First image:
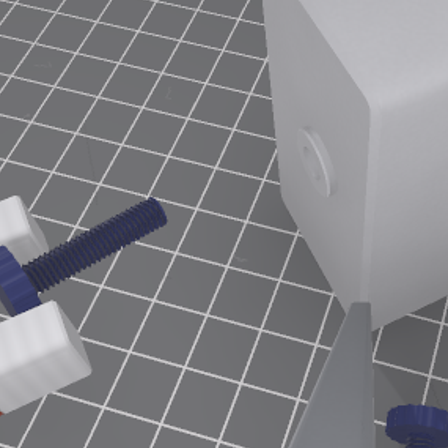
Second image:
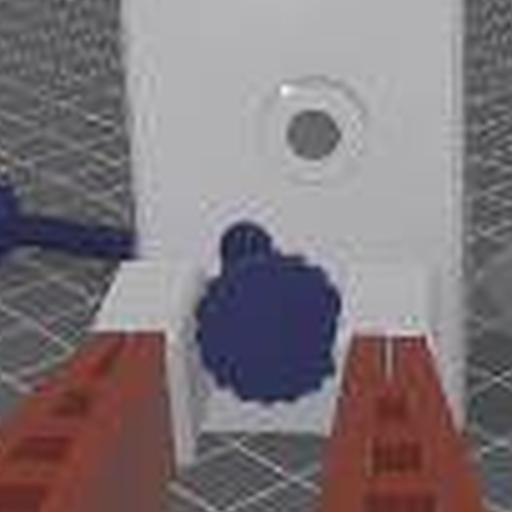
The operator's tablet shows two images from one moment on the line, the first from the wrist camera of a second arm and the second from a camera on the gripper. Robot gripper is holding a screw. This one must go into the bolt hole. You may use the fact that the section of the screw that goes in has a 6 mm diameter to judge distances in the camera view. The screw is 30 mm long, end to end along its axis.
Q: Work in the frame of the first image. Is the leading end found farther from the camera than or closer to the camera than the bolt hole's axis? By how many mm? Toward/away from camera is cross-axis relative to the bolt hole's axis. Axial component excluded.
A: farther, 5.0 mm
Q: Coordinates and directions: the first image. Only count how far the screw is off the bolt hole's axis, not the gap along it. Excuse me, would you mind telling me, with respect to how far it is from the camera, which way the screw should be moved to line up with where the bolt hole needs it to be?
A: Nearer the camera
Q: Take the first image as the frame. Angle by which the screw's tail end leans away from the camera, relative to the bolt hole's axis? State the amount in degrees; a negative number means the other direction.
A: -13
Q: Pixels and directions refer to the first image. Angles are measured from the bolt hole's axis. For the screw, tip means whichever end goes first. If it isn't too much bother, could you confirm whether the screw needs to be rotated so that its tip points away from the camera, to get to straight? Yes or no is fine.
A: No
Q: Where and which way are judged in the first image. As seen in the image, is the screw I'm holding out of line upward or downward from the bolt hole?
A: upward
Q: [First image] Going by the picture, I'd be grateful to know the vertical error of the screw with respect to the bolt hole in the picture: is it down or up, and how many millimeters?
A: Up, 2.4 mm
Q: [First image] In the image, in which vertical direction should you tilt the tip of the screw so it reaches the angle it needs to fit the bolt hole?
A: Down
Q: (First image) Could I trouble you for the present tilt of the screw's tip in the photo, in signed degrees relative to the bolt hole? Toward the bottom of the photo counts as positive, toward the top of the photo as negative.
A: -7°
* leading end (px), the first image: (158, 210)
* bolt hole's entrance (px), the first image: (311, 163)
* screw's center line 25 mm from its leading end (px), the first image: (28, 281)
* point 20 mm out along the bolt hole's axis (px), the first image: (210, 204)
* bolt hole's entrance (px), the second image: (313, 134)
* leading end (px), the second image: (245, 246)
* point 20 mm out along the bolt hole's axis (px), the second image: (296, 195)
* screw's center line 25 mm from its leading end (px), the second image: (268, 318)
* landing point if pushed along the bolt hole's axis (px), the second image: (276, 155)
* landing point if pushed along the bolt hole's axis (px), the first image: (301, 153)
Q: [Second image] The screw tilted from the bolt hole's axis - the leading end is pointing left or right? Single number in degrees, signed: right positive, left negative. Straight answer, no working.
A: -10
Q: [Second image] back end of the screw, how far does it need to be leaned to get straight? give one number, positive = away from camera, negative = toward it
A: +11°
